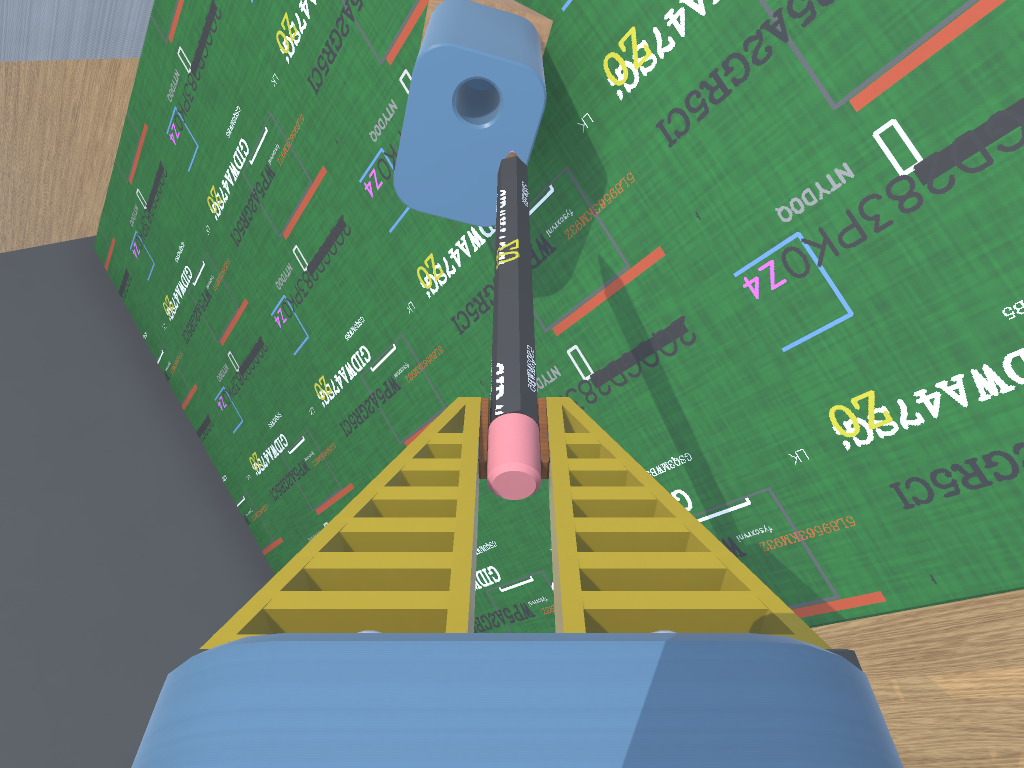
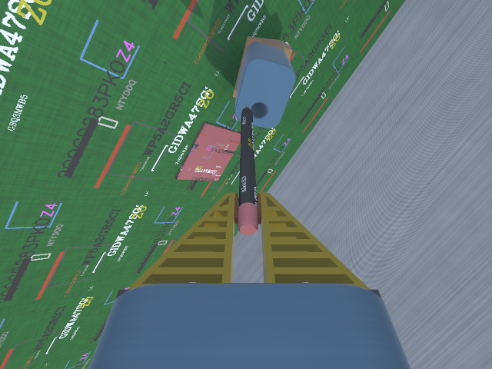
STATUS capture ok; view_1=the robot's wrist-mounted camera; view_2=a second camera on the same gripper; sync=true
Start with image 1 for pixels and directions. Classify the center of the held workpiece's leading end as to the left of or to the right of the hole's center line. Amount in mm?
right, 12.3 mm

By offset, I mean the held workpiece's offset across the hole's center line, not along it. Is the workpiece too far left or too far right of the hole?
right

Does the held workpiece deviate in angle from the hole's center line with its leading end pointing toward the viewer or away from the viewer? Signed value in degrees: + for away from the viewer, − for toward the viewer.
0

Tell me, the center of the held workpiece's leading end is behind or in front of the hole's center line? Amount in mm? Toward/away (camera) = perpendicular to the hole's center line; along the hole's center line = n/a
behind, 10.1 mm

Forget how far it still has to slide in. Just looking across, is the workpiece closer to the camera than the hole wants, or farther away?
farther away
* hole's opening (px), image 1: (477, 103)
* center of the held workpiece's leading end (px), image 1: (512, 152)
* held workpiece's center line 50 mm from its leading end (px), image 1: (512, 224)
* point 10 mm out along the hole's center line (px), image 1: (476, 113)
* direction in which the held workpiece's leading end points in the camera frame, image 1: [0.00, -0.64, 0.77]
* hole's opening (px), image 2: (259, 110)
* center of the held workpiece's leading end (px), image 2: (246, 106)
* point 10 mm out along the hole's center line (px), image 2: (259, 115)
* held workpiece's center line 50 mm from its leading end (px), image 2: (247, 133)
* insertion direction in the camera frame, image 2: [0.00, -0.62, 0.78]
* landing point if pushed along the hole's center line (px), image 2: (246, 99)
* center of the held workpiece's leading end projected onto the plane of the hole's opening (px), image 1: (512, 134)
